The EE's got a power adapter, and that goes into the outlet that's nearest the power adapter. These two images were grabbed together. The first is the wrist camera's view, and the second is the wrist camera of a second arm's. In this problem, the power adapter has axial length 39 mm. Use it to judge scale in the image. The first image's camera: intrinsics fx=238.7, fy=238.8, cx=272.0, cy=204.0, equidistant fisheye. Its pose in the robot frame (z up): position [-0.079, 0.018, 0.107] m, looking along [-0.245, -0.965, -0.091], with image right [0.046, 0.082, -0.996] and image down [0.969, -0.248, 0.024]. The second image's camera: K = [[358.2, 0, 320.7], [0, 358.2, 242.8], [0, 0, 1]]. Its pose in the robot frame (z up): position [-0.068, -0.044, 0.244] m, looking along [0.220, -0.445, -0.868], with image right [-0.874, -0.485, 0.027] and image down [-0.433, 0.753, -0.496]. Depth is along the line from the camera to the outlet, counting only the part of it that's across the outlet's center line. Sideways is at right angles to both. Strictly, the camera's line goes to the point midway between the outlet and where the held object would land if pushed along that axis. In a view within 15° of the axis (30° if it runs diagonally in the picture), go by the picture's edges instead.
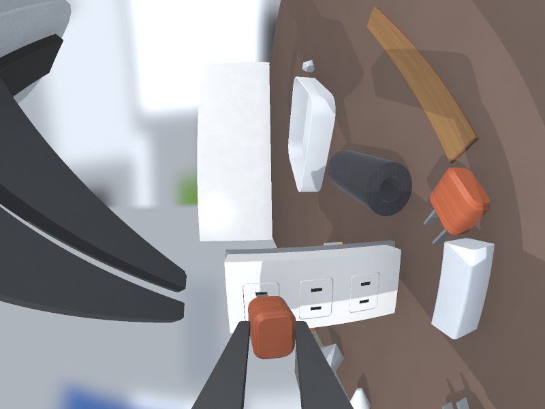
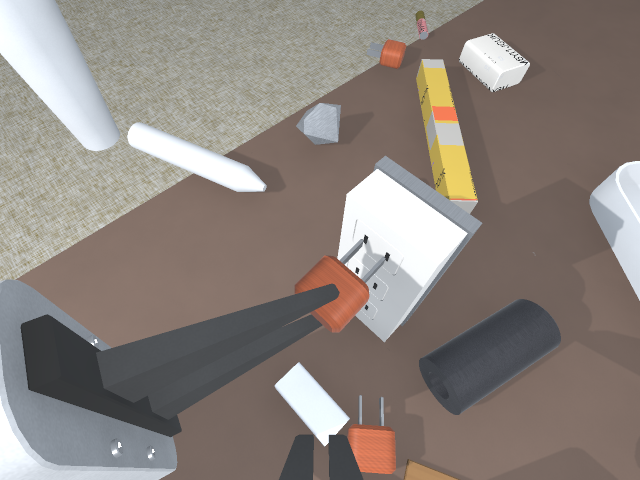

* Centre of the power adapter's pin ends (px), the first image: (261,305)
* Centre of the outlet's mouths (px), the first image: (261,303)
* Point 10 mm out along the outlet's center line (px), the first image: (262,310)
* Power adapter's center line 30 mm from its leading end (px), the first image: (271,329)
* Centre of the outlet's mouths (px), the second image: (376,248)
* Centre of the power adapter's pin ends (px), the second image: (372,250)
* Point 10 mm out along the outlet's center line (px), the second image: (361,261)
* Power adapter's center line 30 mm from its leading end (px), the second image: (327,298)
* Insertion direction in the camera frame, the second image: [0.70, -0.61, 0.37]
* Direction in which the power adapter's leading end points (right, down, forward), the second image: [0.69, -0.67, 0.28]
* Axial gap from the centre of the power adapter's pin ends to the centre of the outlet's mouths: 2.2 mm
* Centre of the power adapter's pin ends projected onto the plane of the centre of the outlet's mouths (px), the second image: (376,247)
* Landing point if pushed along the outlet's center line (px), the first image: (261,303)
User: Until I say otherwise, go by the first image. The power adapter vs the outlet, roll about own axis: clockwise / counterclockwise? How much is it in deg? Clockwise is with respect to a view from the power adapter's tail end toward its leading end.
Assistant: Clockwise, 1.3°
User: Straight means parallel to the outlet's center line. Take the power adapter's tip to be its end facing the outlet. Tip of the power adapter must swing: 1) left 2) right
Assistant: 2
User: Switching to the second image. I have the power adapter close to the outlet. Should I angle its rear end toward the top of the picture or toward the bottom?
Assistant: Top
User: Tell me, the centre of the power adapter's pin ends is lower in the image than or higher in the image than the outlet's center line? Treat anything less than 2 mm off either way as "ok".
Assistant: ok
